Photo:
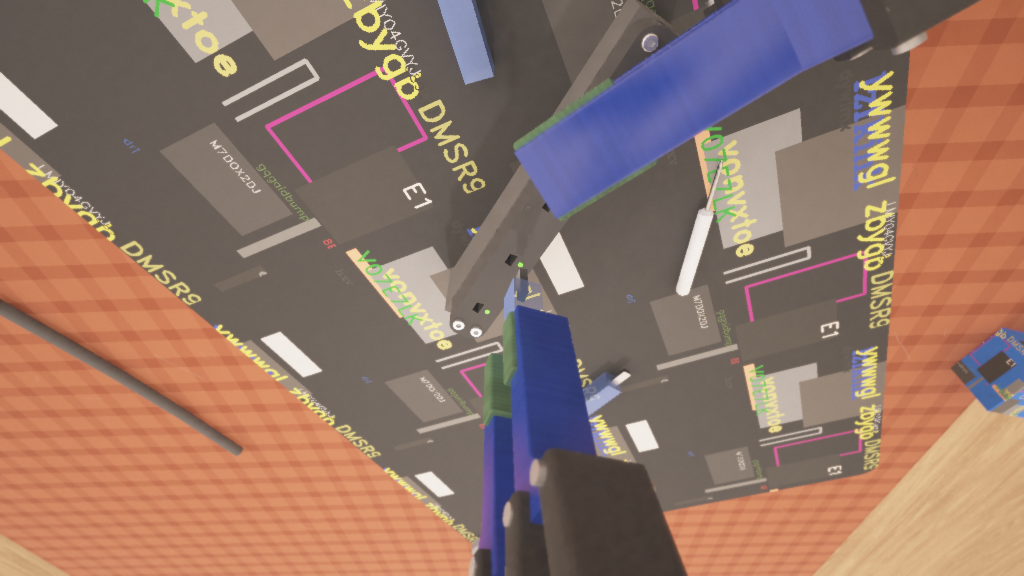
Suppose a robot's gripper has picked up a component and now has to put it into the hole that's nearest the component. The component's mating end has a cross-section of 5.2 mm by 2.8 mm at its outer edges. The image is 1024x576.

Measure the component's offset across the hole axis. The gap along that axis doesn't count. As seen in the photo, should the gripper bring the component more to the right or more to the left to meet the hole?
It should bring it more to the left.

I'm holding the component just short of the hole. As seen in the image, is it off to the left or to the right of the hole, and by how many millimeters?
To the right, 3.7 mm

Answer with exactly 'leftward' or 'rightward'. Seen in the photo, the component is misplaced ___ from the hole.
rightward

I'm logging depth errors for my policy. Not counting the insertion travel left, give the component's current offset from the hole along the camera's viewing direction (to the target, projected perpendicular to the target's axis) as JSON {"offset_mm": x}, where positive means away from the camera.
{"offset_mm": 2.5}

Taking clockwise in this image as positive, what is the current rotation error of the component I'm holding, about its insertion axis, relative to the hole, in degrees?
-11°

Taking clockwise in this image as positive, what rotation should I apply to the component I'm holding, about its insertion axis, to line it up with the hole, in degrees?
+11°
